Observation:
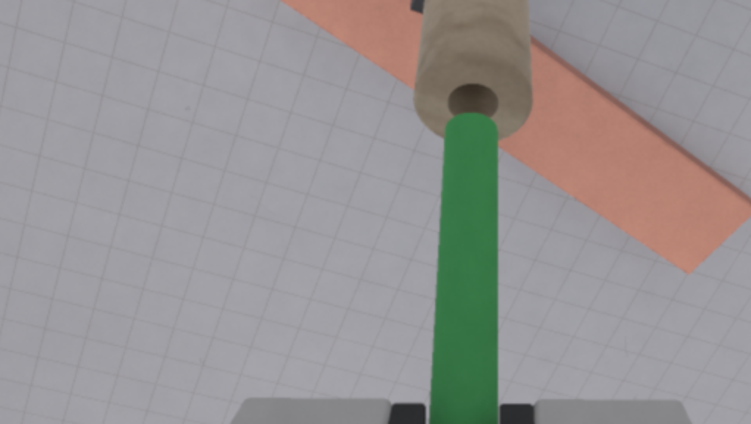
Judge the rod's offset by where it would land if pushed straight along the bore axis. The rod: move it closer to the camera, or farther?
Farther
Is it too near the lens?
Yes
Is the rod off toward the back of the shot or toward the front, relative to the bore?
Toward the front
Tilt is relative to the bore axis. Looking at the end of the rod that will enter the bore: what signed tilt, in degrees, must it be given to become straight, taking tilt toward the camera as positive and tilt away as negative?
-6°
